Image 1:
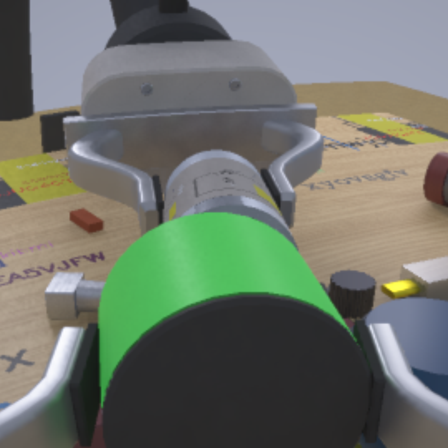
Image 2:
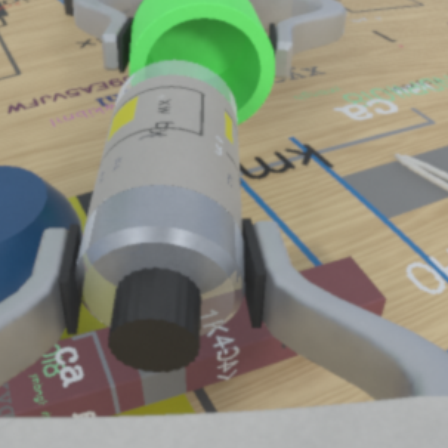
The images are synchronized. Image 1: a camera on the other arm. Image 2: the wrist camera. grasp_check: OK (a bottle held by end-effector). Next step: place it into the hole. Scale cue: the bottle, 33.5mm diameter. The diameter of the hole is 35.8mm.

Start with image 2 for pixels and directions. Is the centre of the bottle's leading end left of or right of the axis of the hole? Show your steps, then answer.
Leading end at (176, 110), hole at (203, 72)
Gap along the axis ≈ 21.4 mm
Pushed straight in, it lands at (173, 78)
Its miss has a component of 30.2 px left
Scale that way ≈ 3.26 px/mm
Offset = 30.2 / 3.26 = 9.3 mm
So: left

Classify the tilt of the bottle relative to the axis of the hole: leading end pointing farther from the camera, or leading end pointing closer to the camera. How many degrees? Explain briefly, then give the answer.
If it were straight, the bottle would be seen about 28° from end-on
It's seen about 32° from end-on
Its rear end leans 32 - 28 = 4° farther from the camera, so its leading end points closer to the camera
So: 4° closer
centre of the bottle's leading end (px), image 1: (233, 274)
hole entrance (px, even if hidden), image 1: (208, 314)
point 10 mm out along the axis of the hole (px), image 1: (201, 292)
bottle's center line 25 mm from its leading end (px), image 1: (224, 240)
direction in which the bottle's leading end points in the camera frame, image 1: [0.11, 0.49, -0.86]
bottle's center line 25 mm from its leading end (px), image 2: (170, 163)
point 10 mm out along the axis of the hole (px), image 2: (205, 86)
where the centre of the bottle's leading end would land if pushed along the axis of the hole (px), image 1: (251, 318)

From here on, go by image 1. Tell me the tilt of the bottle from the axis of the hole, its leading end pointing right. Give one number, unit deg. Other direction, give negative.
-4
